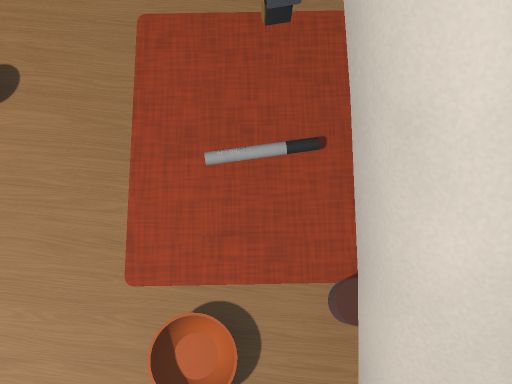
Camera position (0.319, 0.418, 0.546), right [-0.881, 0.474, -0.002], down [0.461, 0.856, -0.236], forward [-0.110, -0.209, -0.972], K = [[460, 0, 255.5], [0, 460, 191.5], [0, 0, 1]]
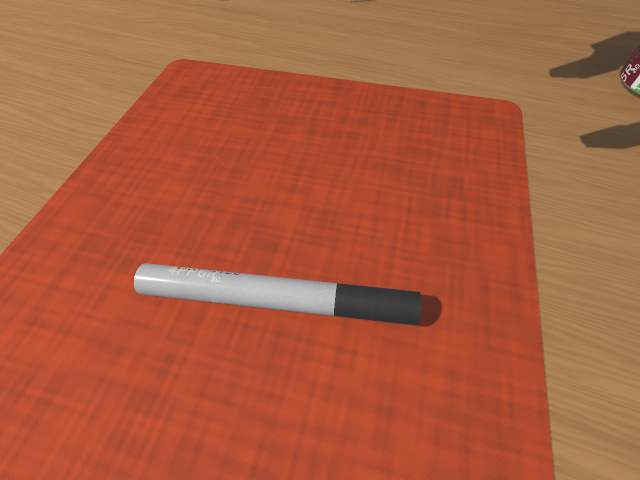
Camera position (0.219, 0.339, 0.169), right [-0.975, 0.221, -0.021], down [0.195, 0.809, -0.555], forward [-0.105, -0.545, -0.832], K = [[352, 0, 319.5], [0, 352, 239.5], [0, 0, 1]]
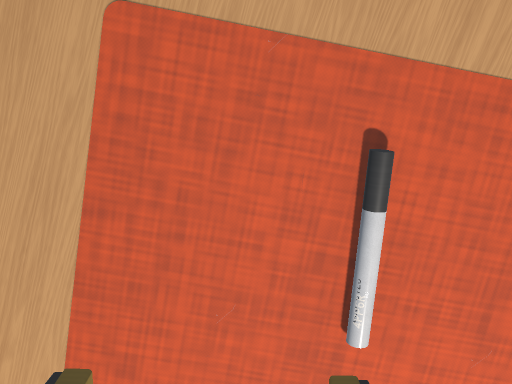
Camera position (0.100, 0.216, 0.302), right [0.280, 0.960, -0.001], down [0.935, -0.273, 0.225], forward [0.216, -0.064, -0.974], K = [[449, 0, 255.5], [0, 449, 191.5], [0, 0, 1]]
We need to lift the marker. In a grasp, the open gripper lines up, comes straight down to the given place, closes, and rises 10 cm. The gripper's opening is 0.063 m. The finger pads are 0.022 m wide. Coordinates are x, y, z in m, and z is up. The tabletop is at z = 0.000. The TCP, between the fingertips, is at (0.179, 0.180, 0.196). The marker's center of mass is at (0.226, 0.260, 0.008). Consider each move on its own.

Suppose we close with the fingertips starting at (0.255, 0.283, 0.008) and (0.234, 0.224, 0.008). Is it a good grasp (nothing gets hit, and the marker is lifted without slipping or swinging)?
Yes

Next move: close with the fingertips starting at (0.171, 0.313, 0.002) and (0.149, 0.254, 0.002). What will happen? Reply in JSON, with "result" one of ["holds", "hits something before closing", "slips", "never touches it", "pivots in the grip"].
{"result": "holds"}

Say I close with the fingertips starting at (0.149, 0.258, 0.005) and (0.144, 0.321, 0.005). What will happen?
A finger catches its edge, and pushes it aside.

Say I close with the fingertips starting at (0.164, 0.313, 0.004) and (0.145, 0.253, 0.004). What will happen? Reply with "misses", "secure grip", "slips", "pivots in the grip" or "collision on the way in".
secure grip
